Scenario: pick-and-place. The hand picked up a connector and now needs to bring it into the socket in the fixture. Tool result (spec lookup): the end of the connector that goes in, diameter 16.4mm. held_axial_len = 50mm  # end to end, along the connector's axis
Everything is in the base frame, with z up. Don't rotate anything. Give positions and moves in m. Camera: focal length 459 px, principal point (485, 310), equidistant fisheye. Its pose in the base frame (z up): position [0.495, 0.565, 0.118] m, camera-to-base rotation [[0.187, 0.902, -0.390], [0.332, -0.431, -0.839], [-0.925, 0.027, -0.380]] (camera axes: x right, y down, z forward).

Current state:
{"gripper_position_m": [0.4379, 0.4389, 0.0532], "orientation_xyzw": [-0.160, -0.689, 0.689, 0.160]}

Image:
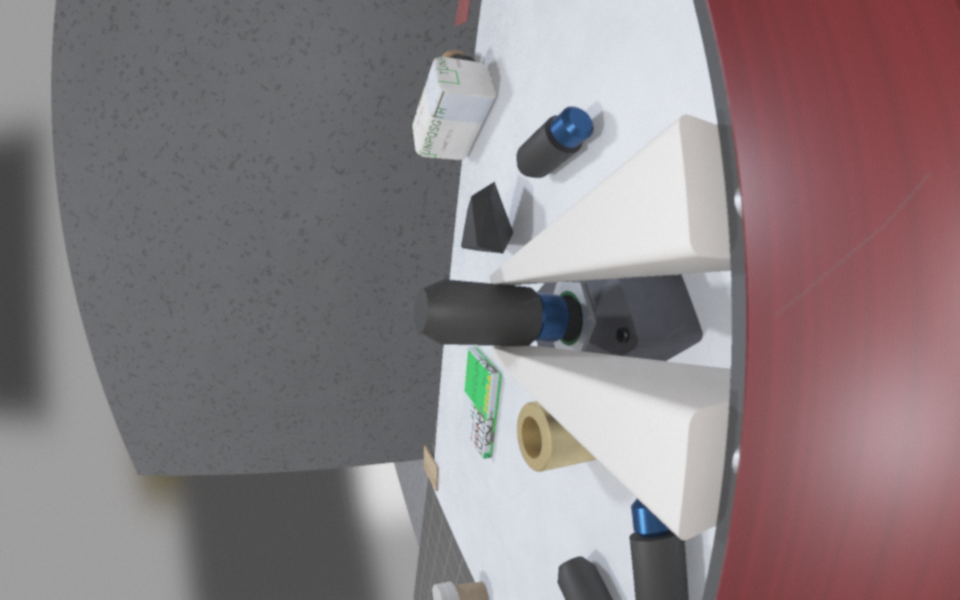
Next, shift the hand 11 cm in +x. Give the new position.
[0.5479, 0.4389, 0.0532]
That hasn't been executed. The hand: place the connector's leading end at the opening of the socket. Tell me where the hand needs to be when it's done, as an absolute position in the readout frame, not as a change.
[0.4379, 0.4389, 0.0501]
